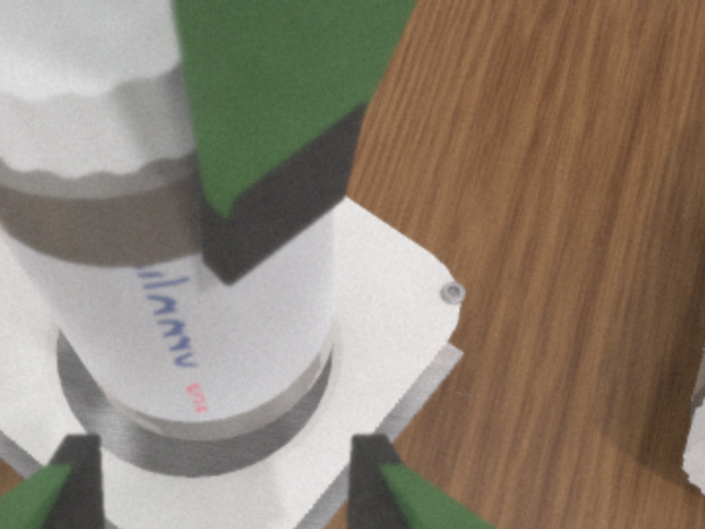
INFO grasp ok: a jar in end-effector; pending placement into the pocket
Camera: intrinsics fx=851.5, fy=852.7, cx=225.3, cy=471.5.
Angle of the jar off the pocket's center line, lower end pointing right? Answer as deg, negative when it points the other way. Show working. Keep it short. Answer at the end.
Lower end at (209, 326)
50 mm back along its center line: (162, 175)
If it were straight, that would be at (199, 176)
The difference has a component of 36.7 px left
At about 6.38 px/mm, that's 36.7 / 6.38 = 5.8 mm
Its upper end leans asin(5.8 / 50) = 7° that way, so its lower end points right
Answer: 7
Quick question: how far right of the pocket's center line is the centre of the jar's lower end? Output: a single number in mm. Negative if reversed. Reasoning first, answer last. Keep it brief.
Lower end at (209, 326), pocket at (194, 344)
Gap along the axis ≈ 3.0 mm
Pushed straight in, it lands at (210, 333)
Its miss has a component of 16.9 px right
Scale that way ≈ 4.65 px/mm
Offset = 16.9 / 4.65 = 3.6 mm
Answer: 3.6
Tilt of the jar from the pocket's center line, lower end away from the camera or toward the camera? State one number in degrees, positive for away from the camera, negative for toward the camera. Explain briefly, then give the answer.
If it were straight, the jar would be seen about 28° from end-on
It's seen about 29° from end-on
Its upper end leans 29 - 28 = 1° away from the camera, so its lower end points toward the camera
Answer: -1
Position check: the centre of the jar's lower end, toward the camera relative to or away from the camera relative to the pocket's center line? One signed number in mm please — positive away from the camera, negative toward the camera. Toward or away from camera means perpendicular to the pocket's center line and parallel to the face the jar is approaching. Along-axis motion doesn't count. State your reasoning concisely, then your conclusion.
Lower end at (209, 326), pocket at (194, 344)
Gap along the axis ≈ 3.0 mm
Pushed straight in, it lands at (210, 333)
Its miss has a component of 9.4 px away from the camera
Scale that way ≈ 4.2 px/mm
Offset = 9.4 / 4.2 = 2.2 mm
Answer: 2.2
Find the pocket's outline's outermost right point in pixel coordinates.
(332, 332)
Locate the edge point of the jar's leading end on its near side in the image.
(219, 433)
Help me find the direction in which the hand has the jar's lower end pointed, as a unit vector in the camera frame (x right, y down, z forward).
[0.13, 0.31, 0.94]
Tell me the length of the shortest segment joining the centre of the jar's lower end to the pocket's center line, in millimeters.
4.3 mm
